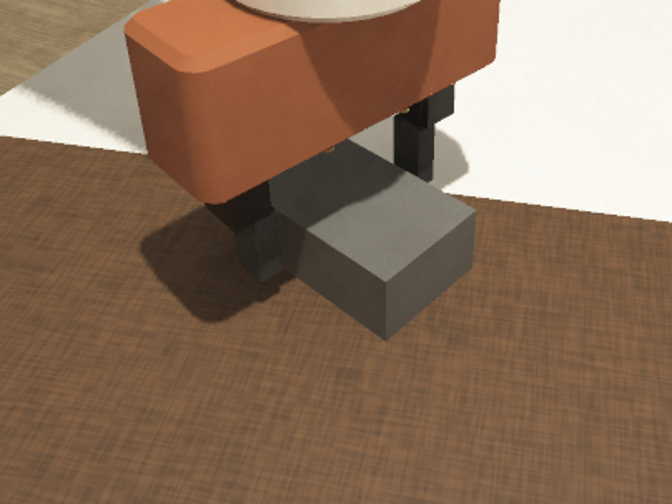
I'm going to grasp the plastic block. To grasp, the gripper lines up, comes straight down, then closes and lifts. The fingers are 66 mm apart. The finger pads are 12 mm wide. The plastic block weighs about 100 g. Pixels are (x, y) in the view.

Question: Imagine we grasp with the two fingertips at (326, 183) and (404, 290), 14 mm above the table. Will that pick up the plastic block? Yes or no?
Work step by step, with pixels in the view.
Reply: Way in: a finger hits the plastic block at (339, 148).
Answer: No
